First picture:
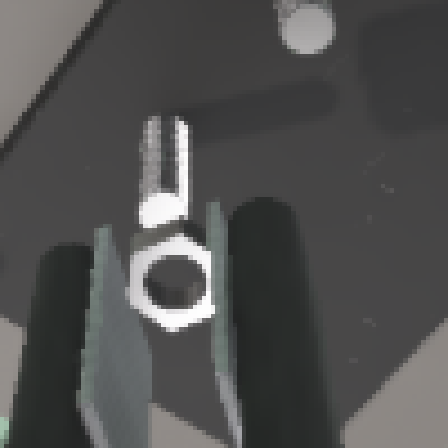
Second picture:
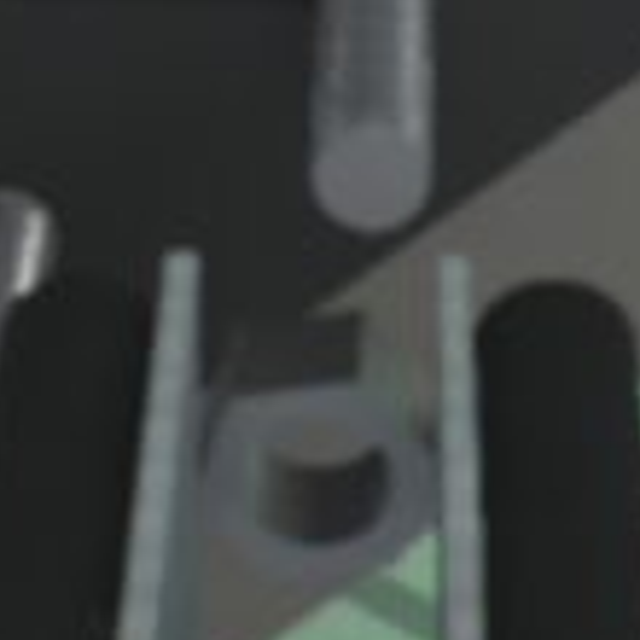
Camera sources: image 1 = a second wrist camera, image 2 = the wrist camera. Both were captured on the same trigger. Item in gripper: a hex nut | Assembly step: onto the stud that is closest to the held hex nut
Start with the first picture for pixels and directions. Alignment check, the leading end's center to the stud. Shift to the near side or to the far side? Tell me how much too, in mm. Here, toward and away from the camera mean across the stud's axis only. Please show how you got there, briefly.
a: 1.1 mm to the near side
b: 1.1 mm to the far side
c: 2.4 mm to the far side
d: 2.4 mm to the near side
The first picture: leading end at (176, 260), stud at (163, 213)
The second picture: leading end at (319, 403), stud at (371, 179)
Let g be the gap along the axis, d the offset away from the first picture's camera, and s the offset to the right in the first picture
s ≈ 1.6 mm
In the first picture it looks 5.0 mm out along the axis: 0.47 g + 0.88 d - 0.01 s = 5.0
In the second picture it looks 9.6 mm out along the axis: 0.53 g - 0.82 d - 0.22 s = 9.6
Solving: g = 15.1 mm, d = -2.4 mm
So: c
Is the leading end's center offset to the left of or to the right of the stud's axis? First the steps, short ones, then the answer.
Leading end at (176, 260), stud at (163, 213)
Gap along the axis ≈ 15.2 mm
Pushed straight on, it lands at (177, 195)
Its miss has a component of 13.7 px right
Scale that way ≈ 8.59 px/mm
Offset = 13.7 / 8.59 = 1.6 mm
So: right
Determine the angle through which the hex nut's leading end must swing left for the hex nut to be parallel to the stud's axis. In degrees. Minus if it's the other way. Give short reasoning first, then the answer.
Leading end at (176, 260)
10 mm back along its center line: (175, 306)
If it were straight, that would be at (176, 310)
The difference has a component of 1.5 px left
At about 10.03 px/mm, that's 1.5 / 10.03 = 0.1 mm
Its rear end leans asin(0.1 / 10) = 1° that way, so its leading end points right
So: 1
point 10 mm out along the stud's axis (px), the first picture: (162, 255)
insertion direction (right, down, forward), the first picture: [0.00, -0.47, 0.88]
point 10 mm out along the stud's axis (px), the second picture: (369, 299)
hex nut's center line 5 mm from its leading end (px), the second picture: (316, 480)
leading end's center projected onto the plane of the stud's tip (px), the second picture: (327, 211)
